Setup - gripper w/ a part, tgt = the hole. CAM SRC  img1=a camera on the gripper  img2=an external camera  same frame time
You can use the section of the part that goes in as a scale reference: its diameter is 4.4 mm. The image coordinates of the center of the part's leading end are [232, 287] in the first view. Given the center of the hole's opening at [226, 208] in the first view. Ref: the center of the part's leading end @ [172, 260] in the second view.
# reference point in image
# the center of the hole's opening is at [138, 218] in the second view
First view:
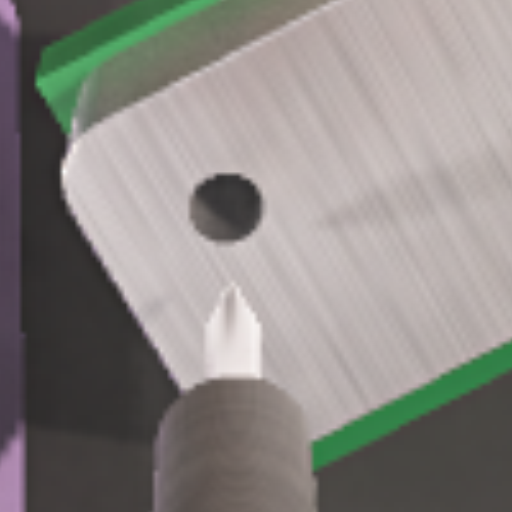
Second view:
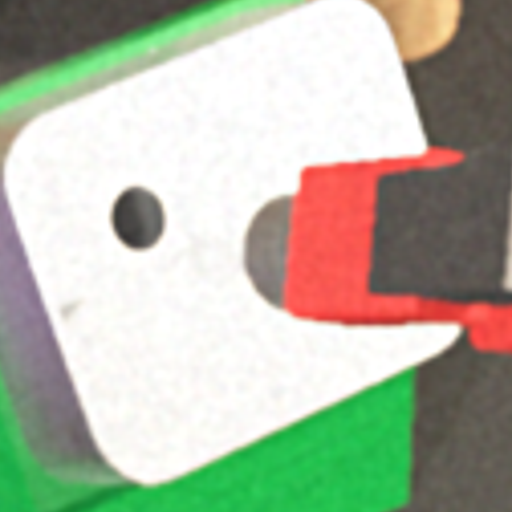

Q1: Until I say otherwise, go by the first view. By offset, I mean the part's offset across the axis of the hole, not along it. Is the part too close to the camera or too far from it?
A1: Too far

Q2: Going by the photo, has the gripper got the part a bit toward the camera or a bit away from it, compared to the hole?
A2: A bit away from the camera, 4.4 mm.

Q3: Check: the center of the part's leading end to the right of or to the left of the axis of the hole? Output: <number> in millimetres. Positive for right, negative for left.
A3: 0.5

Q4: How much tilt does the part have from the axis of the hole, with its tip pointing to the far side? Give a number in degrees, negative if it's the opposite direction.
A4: 0

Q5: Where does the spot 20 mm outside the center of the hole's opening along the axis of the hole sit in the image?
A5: [226, 324]

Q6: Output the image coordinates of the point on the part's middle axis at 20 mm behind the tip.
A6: [233, 421]

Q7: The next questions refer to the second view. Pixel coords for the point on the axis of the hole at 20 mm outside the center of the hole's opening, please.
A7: [240, 210]

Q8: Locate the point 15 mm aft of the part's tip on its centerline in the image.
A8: [249, 255]

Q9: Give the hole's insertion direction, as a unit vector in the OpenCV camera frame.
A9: [-0.55, -0.12, 0.82]

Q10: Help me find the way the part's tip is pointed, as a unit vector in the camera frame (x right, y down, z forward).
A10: [-0.55, -0.12, 0.82]

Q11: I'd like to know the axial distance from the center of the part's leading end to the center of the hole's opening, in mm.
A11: 6.7

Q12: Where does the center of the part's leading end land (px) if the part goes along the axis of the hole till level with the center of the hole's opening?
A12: [139, 262]

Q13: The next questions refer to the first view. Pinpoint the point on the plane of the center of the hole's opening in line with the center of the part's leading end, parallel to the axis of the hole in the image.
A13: [232, 250]
